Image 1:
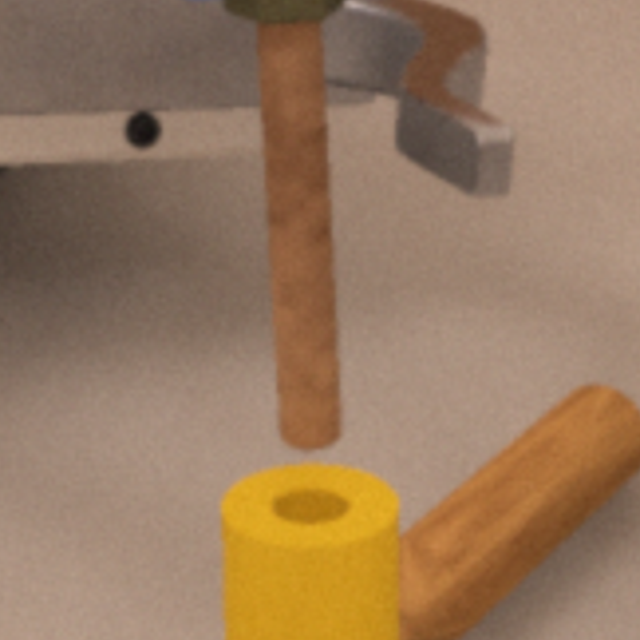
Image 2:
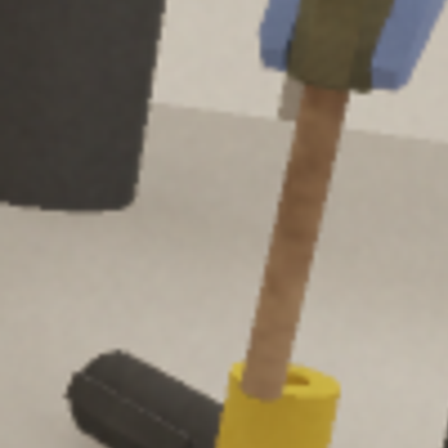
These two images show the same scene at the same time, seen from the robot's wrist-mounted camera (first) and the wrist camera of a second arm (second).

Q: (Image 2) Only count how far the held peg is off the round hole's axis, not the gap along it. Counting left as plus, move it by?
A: -2.6 mm
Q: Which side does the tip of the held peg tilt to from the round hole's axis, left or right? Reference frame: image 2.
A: left
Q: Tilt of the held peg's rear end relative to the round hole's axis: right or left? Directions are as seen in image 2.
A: right
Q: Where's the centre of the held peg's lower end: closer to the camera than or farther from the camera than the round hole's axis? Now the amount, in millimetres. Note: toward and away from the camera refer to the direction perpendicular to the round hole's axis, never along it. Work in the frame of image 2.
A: closer, 9.9 mm
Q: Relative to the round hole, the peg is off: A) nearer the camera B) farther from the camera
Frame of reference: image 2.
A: A
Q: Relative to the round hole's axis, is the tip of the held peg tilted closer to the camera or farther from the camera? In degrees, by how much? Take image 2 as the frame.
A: farther, 0.5 degrees
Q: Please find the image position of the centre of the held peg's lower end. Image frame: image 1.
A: (311, 438)
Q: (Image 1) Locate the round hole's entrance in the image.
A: (310, 504)
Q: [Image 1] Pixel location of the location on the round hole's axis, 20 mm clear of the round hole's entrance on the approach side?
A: (306, 254)
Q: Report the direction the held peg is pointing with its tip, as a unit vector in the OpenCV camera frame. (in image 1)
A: [0.05, 0.96, 0.28]
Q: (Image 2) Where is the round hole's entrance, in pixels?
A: (285, 377)
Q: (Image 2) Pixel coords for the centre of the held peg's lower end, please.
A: (260, 394)
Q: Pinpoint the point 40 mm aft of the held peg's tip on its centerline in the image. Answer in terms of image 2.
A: (338, 38)
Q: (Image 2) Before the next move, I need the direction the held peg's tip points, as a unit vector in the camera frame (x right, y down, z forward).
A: [-0.17, 0.93, 0.32]
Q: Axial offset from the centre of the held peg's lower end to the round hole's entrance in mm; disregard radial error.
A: 0.4 mm
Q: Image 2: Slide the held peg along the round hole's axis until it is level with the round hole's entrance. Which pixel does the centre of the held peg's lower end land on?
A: (259, 397)
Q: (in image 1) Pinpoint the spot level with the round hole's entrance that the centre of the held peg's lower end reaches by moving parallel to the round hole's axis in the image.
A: (311, 443)
